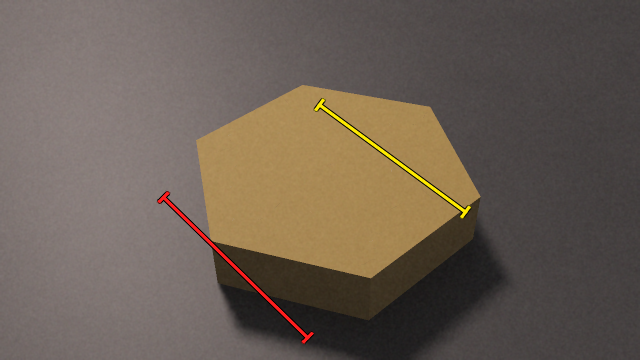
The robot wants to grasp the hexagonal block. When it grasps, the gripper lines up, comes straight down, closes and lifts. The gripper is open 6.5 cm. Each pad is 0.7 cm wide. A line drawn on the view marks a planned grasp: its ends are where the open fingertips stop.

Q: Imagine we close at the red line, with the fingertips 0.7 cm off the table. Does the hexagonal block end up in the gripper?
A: No
